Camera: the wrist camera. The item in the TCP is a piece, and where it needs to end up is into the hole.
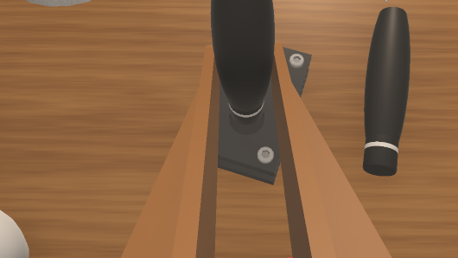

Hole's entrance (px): (246, 118)
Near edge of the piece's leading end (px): (247, 124)
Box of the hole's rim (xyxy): [228, 101, 264, 134]
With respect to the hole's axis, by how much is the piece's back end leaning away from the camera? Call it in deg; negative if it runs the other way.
0
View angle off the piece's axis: 25°
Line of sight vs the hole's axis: 24°
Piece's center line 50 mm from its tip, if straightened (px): (243, 39)
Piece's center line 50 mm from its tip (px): (243, 39)
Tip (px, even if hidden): (246, 109)
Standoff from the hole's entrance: 6.1 mm
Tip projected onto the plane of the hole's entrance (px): (246, 115)
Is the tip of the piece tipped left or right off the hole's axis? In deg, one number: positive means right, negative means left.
0
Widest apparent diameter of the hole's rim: 36 px
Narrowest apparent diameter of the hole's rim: 33 px
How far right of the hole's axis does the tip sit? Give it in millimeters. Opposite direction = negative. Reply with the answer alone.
0.0
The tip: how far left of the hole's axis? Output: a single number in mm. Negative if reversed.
0.0
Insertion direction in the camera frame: [-0.01, 0.47, 0.88]
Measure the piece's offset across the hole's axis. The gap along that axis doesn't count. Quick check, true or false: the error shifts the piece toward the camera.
False
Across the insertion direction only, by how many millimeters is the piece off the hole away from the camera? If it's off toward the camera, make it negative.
+0.9 mm
